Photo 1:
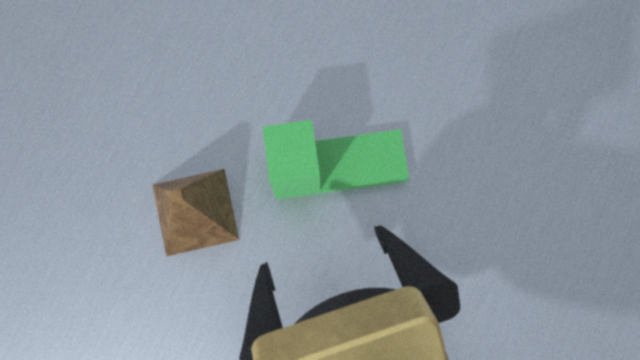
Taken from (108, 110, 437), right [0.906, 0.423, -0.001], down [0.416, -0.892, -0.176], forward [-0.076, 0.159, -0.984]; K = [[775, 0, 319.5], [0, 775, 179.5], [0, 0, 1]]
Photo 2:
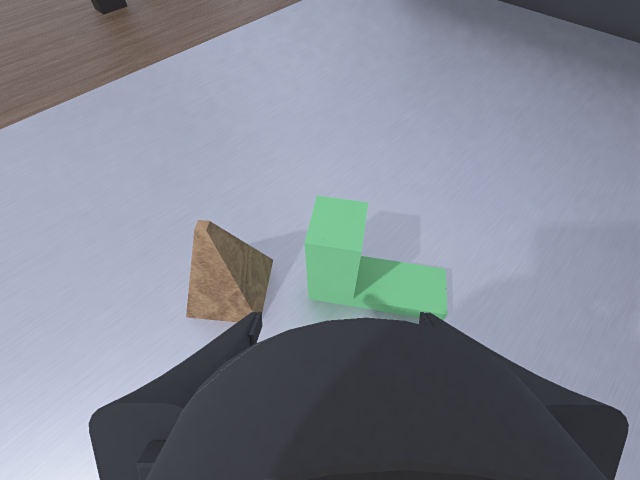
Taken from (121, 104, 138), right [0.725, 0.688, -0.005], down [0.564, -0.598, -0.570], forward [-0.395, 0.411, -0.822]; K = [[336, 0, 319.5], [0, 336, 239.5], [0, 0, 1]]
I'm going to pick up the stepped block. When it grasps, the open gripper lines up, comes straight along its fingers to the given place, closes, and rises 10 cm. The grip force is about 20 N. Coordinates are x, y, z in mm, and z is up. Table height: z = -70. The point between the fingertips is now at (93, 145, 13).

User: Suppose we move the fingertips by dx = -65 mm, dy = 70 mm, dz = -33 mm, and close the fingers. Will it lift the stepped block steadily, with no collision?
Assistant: Yes

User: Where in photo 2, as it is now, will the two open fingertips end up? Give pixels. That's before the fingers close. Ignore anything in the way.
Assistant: (286, 193) and (382, 193)

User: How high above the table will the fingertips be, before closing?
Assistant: 50 mm
